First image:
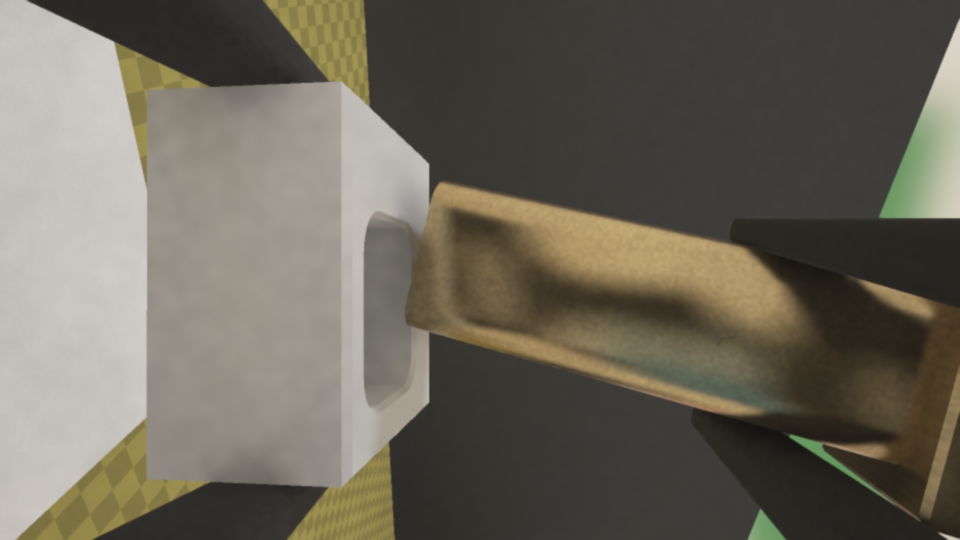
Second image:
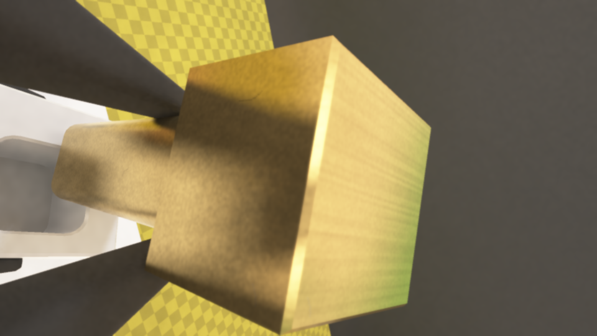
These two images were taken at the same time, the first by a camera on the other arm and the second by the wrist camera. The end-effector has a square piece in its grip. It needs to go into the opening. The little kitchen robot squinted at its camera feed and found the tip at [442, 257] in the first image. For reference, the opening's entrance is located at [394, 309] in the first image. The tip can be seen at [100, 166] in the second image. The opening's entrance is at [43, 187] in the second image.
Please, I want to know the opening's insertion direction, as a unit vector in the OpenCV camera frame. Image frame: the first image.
[-0.99, 0.00, 0.12]
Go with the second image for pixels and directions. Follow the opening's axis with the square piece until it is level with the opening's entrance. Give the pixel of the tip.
[91, 169]
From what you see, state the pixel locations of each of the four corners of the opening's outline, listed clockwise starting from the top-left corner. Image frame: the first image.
[365, 211], [415, 230], [415, 380], [365, 417]
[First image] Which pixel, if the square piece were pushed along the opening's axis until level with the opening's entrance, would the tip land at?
[415, 257]
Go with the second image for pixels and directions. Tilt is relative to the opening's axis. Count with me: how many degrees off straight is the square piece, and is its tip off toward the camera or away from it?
13 degrees, away from the camera.
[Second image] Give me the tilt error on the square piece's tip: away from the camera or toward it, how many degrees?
Away from the camera, 13°
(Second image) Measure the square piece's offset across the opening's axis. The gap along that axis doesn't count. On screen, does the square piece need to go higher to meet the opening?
No
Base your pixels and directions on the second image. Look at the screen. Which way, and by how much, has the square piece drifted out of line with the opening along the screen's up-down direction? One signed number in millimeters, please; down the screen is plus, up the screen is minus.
-1.9 mm
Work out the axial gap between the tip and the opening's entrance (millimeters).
6.1
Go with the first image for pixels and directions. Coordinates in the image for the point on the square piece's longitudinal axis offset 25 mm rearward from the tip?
[552, 284]
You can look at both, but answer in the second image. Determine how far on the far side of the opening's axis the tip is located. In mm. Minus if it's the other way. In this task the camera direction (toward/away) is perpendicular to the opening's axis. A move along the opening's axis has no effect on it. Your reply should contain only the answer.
19.8
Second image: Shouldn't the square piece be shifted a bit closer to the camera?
Yes
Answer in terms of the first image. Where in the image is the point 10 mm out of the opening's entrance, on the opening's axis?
[445, 309]
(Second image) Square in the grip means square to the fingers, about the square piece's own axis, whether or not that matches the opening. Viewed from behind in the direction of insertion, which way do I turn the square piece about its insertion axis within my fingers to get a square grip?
Anticlockwise
